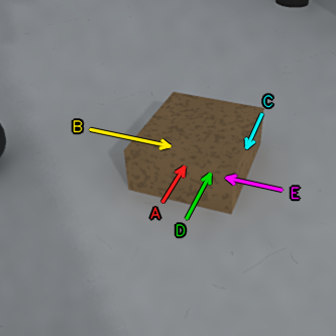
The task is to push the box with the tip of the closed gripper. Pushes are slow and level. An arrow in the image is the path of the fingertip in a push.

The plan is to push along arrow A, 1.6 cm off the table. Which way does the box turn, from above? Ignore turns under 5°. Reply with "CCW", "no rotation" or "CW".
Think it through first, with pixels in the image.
The push goes from (163, 201) to (184, 167).
In the image, it goes mostly up.
The center of mass is at (199, 147).
The push's line passes through the center of mass.
Pushing up, through the center of mass, slides it with almost no turn.
Answer: no rotation
